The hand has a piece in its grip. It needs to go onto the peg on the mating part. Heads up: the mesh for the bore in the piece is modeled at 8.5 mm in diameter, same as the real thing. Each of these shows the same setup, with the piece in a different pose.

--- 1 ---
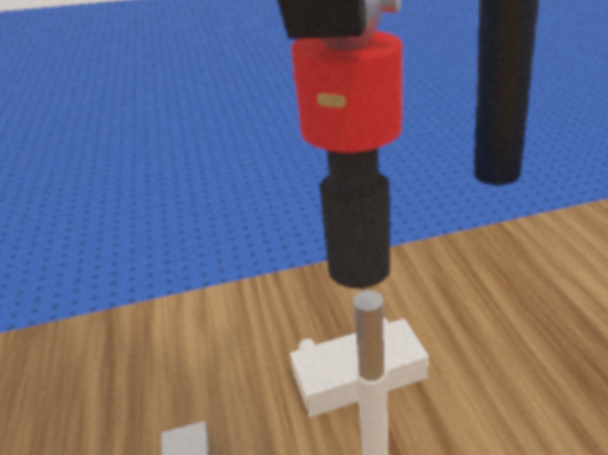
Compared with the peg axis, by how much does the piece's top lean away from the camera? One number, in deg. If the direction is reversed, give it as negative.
0
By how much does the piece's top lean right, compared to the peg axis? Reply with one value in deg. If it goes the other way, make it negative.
0
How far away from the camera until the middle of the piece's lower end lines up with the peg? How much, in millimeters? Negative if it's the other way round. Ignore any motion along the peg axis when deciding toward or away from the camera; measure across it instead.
8
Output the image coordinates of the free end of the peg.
(368, 300)
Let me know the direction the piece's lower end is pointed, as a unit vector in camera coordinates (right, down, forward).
[0.02, 0.77, 0.63]

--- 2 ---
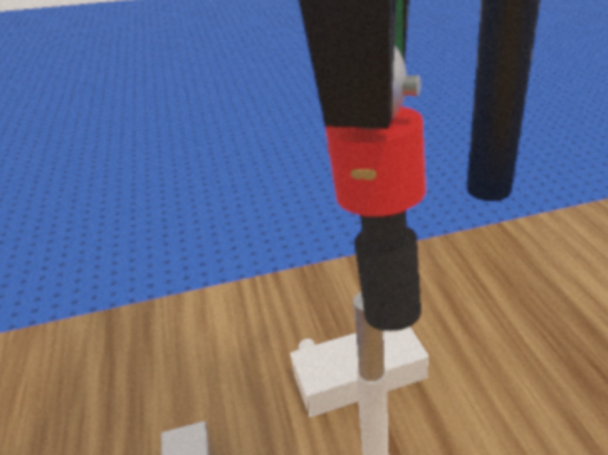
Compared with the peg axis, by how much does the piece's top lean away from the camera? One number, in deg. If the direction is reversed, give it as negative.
2
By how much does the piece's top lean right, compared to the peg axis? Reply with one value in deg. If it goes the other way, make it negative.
-4
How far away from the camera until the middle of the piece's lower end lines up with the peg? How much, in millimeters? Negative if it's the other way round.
6
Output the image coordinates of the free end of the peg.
(368, 300)
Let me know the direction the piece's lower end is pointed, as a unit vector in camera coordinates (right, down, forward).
[0.09, 0.79, 0.60]

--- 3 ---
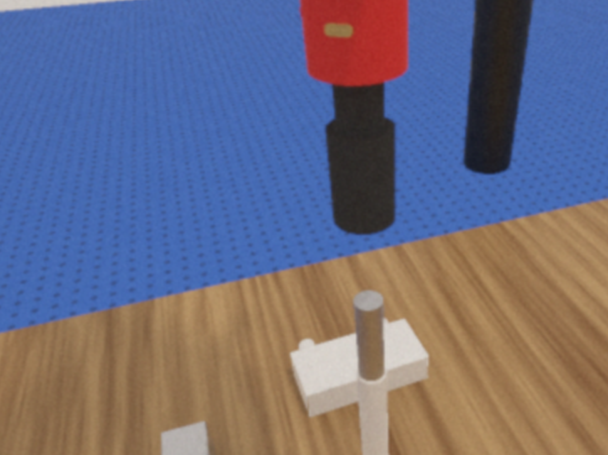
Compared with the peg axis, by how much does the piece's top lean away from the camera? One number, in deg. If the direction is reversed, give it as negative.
0
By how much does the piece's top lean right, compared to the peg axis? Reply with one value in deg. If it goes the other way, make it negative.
0
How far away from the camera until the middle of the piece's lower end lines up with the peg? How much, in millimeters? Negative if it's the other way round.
0
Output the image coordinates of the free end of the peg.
(368, 300)
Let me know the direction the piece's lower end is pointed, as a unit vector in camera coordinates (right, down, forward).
[0.02, 0.77, 0.63]

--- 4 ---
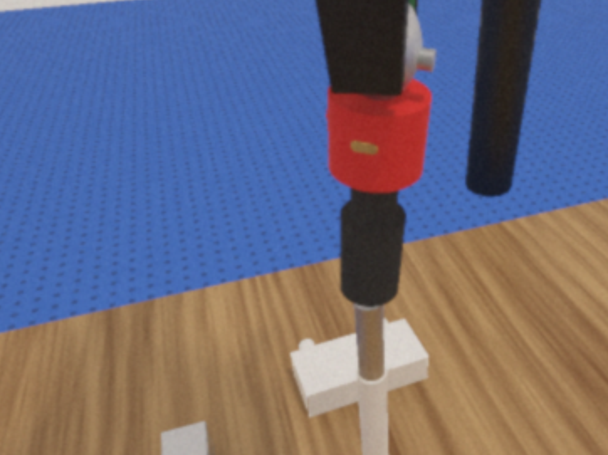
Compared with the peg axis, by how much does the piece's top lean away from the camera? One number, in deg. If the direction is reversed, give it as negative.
-4
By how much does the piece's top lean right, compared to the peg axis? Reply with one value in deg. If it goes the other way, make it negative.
4
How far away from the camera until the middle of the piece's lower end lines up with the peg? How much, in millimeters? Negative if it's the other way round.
4
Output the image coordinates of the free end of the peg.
(368, 300)
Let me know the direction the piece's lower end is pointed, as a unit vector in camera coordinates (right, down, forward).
[-0.05, 0.73, 0.68]

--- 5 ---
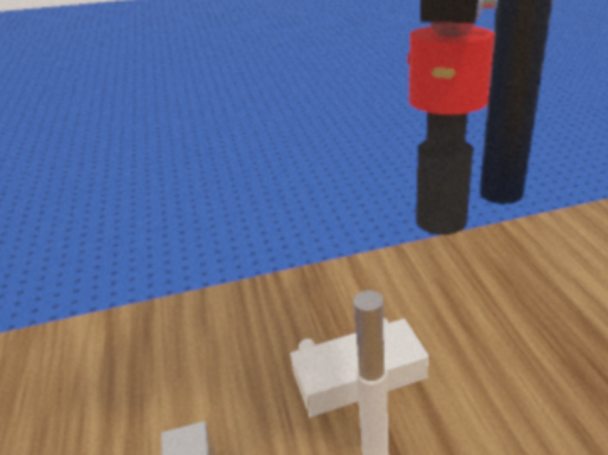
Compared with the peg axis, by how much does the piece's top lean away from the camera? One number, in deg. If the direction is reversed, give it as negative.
4
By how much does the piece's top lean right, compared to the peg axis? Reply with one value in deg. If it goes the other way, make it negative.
0
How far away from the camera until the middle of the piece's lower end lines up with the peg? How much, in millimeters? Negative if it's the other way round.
-24
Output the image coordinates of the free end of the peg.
(368, 300)
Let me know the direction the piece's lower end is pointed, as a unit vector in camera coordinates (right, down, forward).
[0.02, 0.81, 0.58]

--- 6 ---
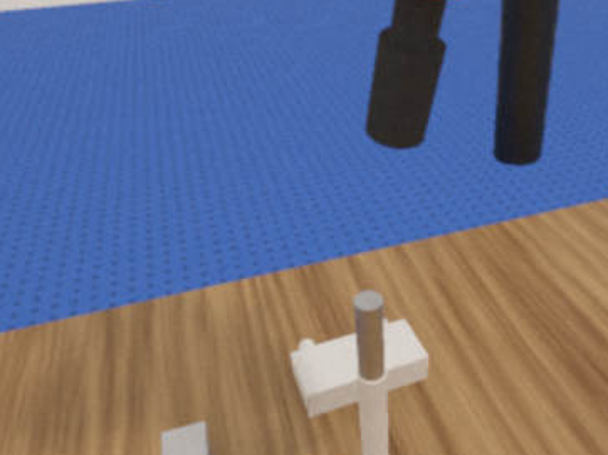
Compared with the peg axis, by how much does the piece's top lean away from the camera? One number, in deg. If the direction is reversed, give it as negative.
-7
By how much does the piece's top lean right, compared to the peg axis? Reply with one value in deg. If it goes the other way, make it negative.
10
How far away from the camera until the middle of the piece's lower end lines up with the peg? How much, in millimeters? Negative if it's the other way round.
-16
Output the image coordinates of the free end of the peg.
(368, 300)
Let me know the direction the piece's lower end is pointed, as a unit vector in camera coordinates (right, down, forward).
[-0.15, 0.68, 0.71]

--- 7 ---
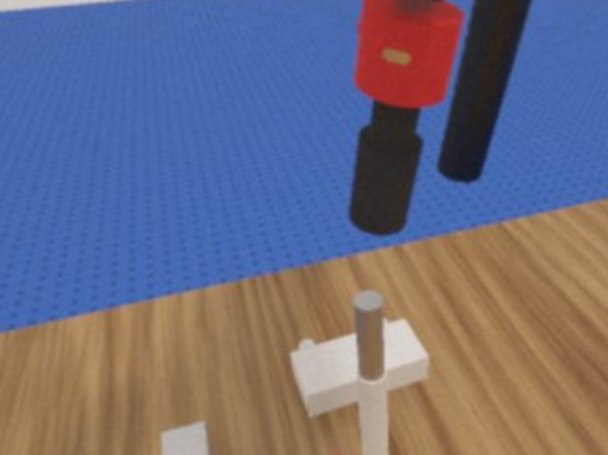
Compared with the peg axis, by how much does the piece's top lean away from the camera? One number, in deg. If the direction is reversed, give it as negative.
-4
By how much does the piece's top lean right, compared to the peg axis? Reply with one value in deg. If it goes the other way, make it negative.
9
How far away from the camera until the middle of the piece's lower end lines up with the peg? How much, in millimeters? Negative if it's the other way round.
-8
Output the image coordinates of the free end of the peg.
(368, 300)
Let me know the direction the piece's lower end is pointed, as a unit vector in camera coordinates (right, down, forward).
[-0.14, 0.73, 0.67]
